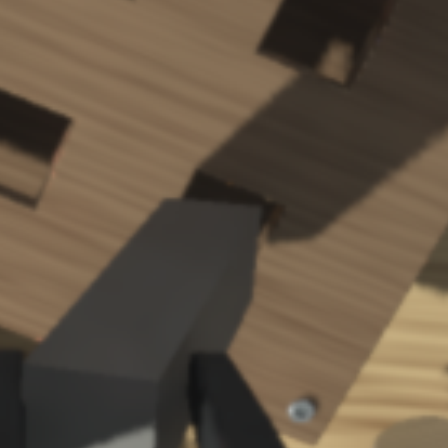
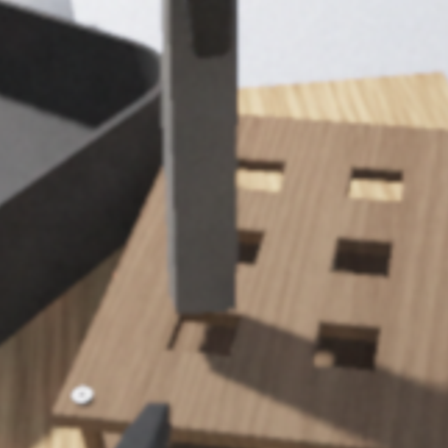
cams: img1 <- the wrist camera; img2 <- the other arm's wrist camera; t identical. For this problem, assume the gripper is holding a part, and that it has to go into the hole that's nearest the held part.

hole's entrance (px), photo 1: (218, 231)
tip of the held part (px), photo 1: (209, 248)
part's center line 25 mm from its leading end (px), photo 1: (176, 298)
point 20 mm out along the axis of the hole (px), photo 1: (236, 287)
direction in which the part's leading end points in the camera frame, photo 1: [0.29, -0.34, 0.90]
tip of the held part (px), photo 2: (201, 300)
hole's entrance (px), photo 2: (204, 331)
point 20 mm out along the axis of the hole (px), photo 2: (197, 262)
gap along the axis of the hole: 7.4 mm
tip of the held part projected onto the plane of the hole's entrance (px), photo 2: (204, 324)
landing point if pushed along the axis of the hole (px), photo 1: (203, 229)

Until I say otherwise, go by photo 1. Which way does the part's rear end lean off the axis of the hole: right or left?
left

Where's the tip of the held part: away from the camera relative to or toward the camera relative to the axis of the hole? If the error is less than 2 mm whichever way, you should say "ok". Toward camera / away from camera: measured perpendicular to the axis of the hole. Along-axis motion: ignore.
ok

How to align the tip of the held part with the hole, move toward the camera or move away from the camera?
away

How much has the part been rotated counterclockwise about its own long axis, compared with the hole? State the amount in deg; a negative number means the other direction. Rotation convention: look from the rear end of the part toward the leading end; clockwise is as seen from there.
22

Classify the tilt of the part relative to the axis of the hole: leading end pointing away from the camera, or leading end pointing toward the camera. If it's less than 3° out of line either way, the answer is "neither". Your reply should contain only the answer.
away

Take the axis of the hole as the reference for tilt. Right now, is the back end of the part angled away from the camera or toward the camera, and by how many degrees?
Toward the camera, 12 degrees

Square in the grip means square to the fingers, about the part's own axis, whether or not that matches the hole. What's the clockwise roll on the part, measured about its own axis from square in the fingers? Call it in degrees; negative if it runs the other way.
1
